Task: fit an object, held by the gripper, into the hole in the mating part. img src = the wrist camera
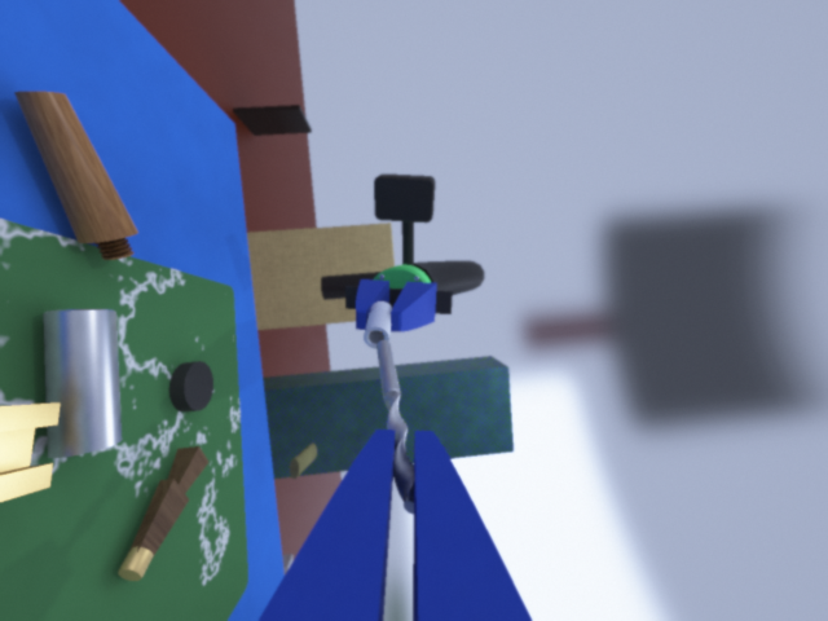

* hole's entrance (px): [376, 338]
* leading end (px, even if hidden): [383, 345]
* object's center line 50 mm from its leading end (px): [392, 402]
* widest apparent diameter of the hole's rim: 16 px
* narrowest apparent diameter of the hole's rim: 13 px
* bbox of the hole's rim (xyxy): [368, 331, 384, 344]
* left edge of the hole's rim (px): [368, 336]
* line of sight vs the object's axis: 33 degrees
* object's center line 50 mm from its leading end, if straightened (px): [374, 402]
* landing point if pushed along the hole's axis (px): [384, 338]
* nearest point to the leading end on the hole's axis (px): [374, 345]
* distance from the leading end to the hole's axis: 5.3 mm
